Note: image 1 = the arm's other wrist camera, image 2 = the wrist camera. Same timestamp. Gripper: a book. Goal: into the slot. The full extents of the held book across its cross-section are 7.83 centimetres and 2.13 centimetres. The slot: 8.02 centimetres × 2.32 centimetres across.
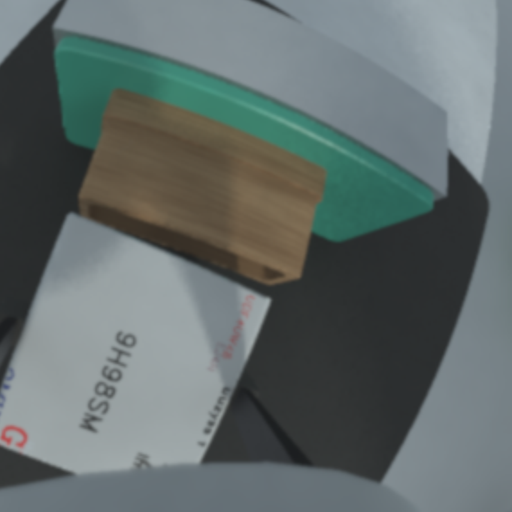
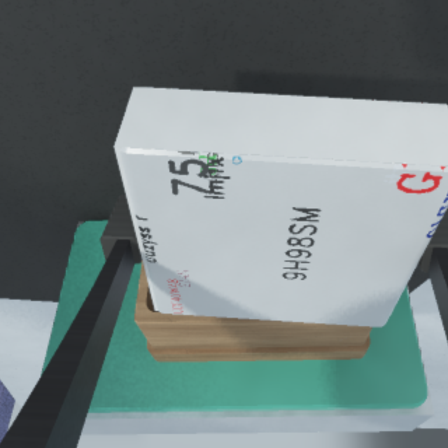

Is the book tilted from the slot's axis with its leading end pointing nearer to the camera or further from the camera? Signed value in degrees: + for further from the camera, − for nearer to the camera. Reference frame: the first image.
-5
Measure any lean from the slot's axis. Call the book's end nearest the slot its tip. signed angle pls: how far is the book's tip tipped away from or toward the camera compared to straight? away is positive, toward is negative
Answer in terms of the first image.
-5°
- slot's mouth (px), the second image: [255, 278]
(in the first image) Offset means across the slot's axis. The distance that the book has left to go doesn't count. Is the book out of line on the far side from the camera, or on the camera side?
On the camera side, 8.4 mm.
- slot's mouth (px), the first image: [186, 244]
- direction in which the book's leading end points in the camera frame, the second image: [-0.03, 0.72, 0.69]
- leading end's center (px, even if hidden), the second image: [271, 290]
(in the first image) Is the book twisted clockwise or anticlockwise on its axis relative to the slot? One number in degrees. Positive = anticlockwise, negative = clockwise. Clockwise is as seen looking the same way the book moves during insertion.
-3
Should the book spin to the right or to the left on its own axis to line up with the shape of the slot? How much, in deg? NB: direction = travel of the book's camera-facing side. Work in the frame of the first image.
3 degrees left
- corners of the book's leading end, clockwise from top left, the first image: [69, 212], [269, 299], [249, 296], [71, 220]
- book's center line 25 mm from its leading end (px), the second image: [275, 254]
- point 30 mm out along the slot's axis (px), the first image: [163, 317]
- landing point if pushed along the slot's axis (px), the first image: [176, 234]
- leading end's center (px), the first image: [169, 257]
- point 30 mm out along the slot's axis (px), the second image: [252, 244]
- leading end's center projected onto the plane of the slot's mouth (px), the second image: [271, 299]
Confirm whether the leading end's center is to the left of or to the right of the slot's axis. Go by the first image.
left
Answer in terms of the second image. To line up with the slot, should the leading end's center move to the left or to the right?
left
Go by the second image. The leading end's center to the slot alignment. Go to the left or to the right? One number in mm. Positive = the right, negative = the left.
-5.7
